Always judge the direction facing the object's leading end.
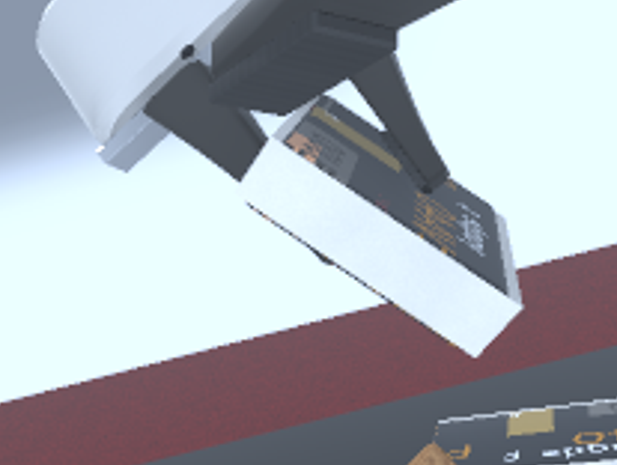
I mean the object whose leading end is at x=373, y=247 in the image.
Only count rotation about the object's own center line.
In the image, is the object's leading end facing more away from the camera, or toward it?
Toward
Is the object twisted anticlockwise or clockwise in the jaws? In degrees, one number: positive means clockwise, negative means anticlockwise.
-16.6
